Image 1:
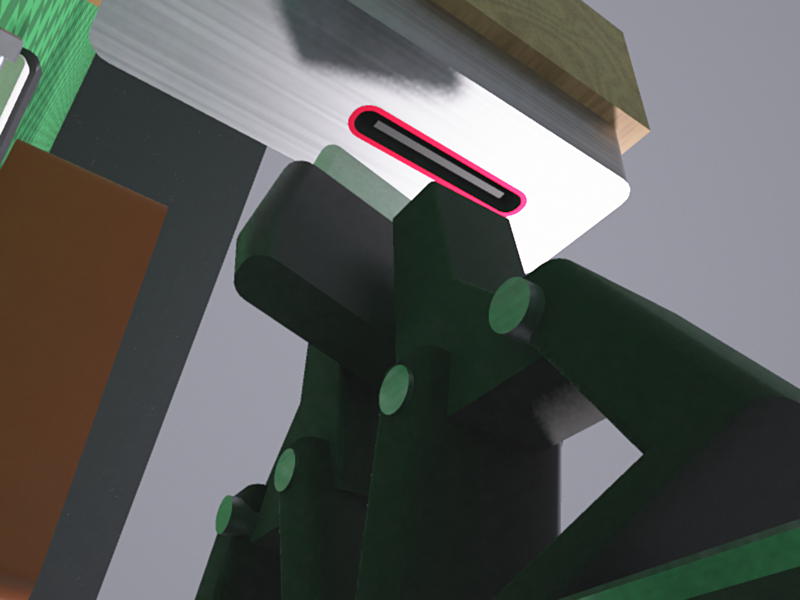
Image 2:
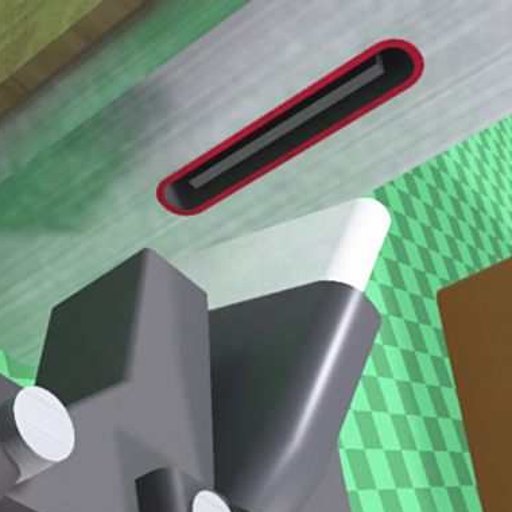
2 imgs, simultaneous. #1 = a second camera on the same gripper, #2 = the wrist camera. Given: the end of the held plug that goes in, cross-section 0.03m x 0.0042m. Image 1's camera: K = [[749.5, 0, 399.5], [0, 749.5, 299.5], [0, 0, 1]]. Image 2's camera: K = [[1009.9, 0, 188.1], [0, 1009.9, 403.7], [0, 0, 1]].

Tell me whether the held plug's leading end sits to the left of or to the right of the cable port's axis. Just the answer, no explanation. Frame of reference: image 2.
Left
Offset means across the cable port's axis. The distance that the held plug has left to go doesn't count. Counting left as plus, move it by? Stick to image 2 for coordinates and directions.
-2.4 mm
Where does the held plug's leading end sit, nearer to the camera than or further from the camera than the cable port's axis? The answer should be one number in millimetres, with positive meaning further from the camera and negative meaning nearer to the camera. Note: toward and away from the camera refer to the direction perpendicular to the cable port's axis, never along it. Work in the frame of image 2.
4.2
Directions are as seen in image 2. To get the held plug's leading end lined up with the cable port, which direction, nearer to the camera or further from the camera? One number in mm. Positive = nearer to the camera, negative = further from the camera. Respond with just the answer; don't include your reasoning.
4.2
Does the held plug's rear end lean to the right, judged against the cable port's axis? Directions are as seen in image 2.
No
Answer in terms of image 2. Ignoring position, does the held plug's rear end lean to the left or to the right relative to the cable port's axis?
Left
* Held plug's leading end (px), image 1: (409, 214)
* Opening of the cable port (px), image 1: (441, 164)
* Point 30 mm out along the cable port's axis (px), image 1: (442, 323)
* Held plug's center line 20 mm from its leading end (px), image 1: (389, 285)
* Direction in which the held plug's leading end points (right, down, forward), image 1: [0.13, -0.52, 0.85]
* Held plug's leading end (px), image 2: (260, 247)
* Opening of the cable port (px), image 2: (280, 135)
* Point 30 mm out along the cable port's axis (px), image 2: (289, 370)
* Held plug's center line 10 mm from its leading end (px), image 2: (224, 320)
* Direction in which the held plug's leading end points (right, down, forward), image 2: [0.37, -0.77, 0.52]
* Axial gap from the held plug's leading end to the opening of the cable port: 11.6 mm
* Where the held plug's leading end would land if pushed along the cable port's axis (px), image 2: (258, 167)
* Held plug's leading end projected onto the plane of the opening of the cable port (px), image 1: (410, 159)
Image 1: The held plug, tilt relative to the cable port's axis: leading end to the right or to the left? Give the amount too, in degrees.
5° right
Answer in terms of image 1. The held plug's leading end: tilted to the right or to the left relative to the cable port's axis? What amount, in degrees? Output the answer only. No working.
5° right
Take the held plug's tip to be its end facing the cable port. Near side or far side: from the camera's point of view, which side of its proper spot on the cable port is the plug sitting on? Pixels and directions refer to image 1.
Near side
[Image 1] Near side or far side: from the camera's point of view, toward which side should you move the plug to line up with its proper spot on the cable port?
Far side
